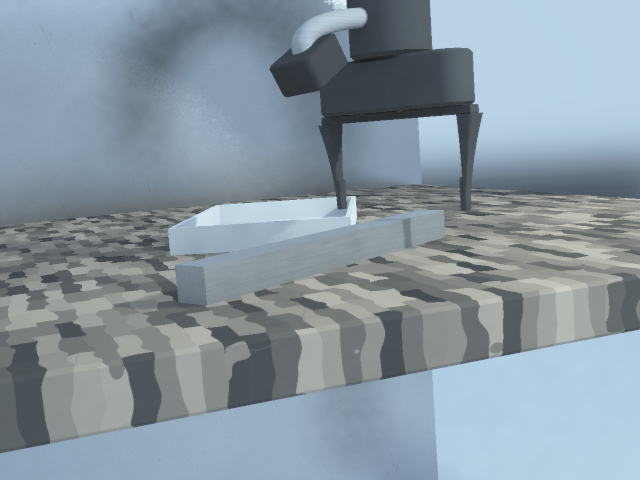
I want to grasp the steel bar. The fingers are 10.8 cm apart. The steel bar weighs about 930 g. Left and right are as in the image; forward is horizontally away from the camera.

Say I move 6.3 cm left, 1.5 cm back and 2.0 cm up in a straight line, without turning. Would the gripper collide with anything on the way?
No.
